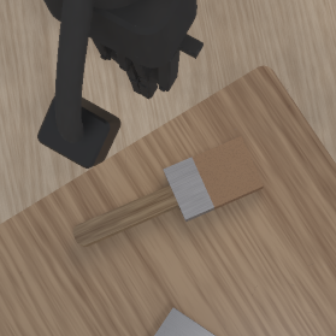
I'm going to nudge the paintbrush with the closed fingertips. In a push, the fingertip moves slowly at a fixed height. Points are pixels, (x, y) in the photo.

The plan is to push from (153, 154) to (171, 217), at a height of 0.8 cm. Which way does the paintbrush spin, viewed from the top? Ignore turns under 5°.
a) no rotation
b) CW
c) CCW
c
